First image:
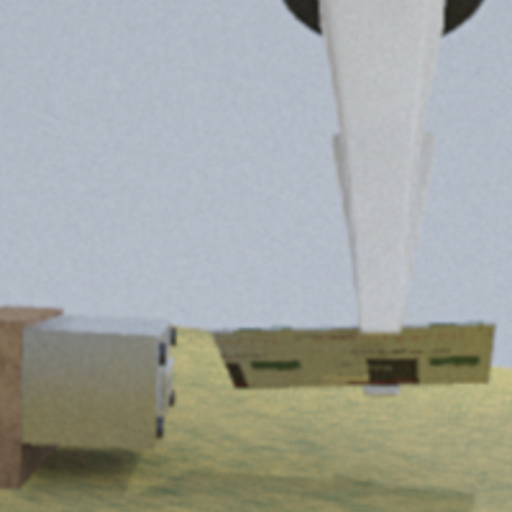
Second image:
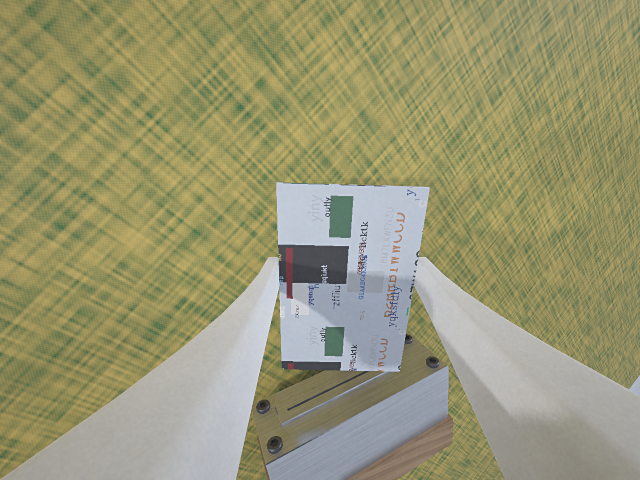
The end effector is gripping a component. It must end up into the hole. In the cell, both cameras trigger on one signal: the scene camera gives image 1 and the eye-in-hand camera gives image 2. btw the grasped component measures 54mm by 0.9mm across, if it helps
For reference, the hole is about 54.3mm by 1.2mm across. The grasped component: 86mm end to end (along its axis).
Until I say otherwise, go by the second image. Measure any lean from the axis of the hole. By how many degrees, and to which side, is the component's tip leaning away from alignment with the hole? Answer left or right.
9 degrees, left
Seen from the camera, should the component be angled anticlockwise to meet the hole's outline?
Yes
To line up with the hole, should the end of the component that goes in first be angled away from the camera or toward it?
toward
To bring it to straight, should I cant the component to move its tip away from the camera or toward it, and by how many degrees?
Tip toward the camera, 2°
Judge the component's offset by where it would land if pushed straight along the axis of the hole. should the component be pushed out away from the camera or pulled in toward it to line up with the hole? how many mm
pushed out away from the camera, 7.4 mm
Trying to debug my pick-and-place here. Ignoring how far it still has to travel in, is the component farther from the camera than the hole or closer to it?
Closer
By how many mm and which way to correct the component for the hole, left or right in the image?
2.1 mm left
